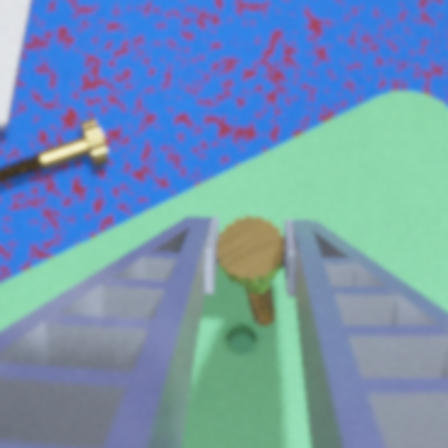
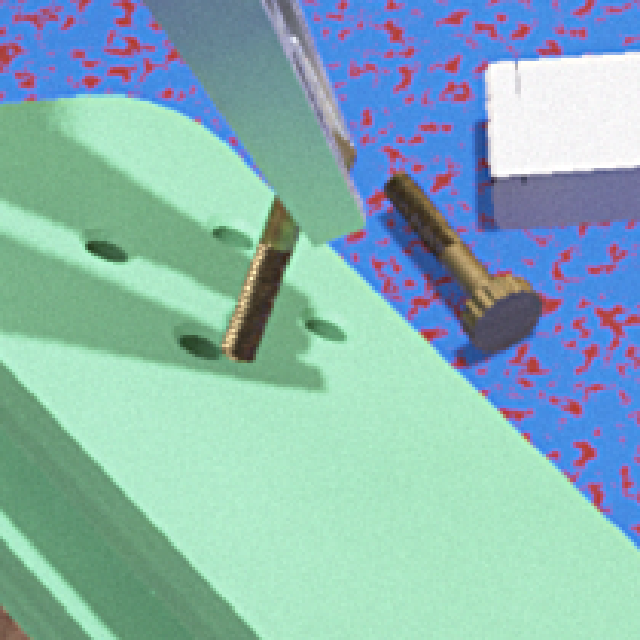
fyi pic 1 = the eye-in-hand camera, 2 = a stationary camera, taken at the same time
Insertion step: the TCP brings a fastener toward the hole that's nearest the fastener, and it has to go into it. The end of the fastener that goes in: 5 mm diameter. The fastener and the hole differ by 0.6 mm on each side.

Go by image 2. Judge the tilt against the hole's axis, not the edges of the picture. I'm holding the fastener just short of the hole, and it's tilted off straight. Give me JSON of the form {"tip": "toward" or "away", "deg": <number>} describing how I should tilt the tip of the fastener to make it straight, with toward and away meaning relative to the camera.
{"tip": "away", "deg": 5}

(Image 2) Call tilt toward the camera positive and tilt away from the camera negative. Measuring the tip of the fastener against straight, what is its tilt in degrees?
+5°

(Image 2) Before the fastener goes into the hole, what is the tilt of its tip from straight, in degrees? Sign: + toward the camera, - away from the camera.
+5°

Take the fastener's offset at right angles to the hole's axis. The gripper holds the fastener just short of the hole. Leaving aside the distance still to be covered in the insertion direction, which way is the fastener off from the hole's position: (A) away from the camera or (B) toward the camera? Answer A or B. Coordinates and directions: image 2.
B

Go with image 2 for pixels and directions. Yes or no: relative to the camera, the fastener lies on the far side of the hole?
No

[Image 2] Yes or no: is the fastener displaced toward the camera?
Yes

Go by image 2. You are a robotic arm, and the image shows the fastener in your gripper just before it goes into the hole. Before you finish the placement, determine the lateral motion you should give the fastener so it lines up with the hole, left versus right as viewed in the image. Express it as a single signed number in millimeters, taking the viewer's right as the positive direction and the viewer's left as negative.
-5.0 mm
